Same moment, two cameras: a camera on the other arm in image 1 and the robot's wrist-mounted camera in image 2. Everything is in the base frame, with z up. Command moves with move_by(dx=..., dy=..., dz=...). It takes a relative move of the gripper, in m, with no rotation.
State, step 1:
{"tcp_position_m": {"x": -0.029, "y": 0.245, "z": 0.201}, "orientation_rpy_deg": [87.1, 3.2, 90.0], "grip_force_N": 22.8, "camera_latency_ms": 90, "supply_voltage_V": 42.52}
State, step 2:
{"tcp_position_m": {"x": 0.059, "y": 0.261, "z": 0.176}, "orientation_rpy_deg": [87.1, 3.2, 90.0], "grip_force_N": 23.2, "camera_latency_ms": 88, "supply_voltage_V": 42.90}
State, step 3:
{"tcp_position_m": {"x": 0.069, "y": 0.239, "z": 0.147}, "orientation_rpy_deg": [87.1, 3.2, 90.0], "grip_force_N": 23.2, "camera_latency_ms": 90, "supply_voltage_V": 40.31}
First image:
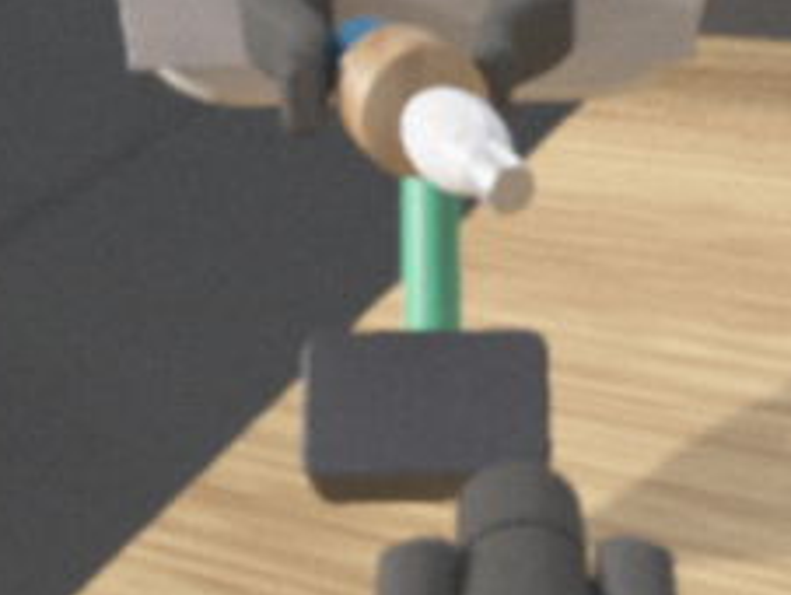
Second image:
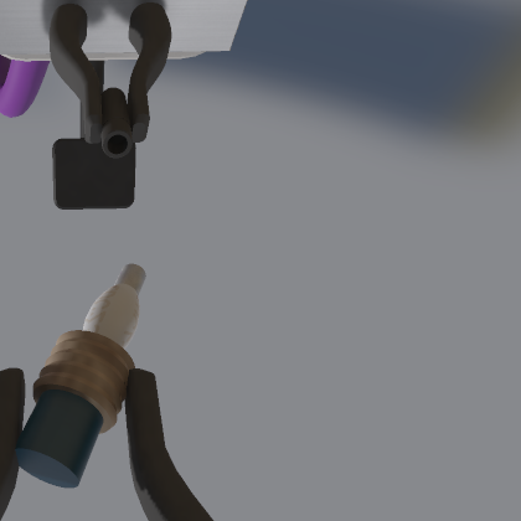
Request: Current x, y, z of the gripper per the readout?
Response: {"x": 0.069, "y": 0.239, "z": 0.147}
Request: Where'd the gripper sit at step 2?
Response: {"x": 0.059, "y": 0.261, "z": 0.176}
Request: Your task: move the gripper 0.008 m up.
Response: move_by(dx=0.000, dy=0.000, dz=0.008)
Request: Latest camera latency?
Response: 90 ms
